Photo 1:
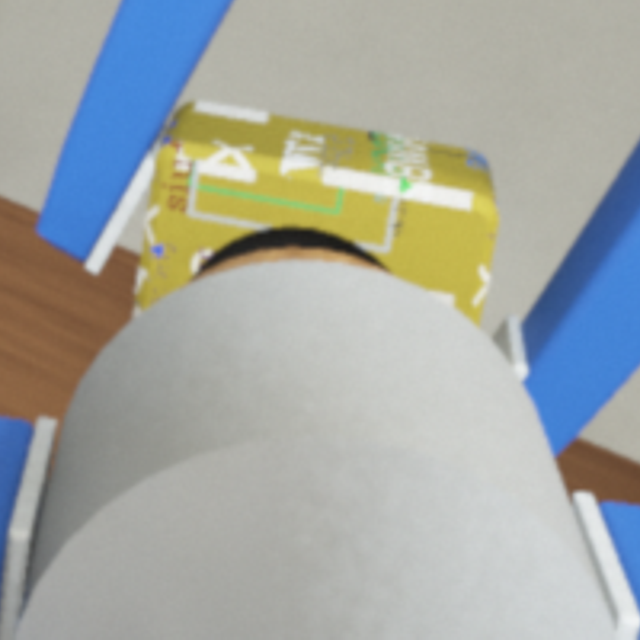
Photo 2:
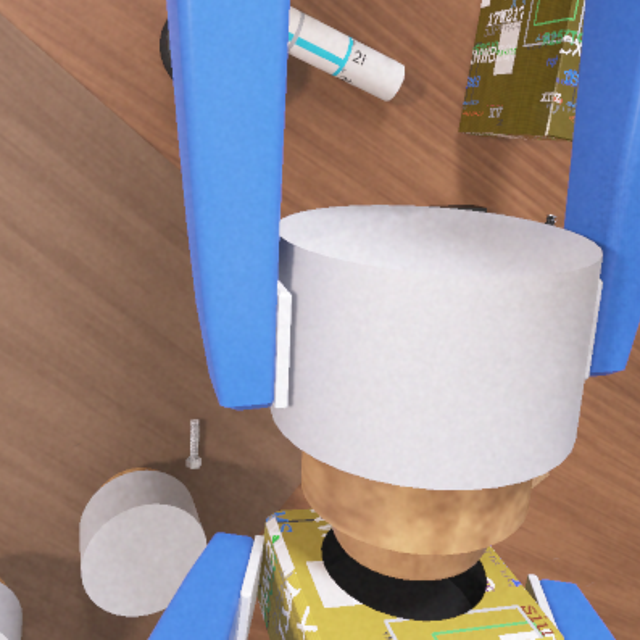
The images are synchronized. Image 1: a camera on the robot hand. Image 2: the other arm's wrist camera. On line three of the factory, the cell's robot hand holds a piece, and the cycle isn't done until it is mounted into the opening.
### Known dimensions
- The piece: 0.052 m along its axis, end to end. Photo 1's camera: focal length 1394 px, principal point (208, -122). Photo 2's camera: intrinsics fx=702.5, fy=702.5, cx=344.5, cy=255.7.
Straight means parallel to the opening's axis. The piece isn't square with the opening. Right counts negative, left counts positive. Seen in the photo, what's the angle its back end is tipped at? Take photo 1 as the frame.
-6°

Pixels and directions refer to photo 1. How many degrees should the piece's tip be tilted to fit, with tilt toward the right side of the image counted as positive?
6°
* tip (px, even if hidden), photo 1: (292, 366)
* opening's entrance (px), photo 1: (295, 340)
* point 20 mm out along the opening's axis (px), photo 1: (283, 434)
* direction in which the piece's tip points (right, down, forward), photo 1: [0.03, -0.19, 0.98]
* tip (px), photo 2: (409, 528)
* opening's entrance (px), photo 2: (403, 560)
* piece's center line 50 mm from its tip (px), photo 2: (434, 244)
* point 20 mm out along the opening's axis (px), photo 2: (423, 455)
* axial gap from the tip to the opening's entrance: 6.2 mm
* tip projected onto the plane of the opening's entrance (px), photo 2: (403, 560)
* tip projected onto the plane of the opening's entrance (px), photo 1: (296, 340)
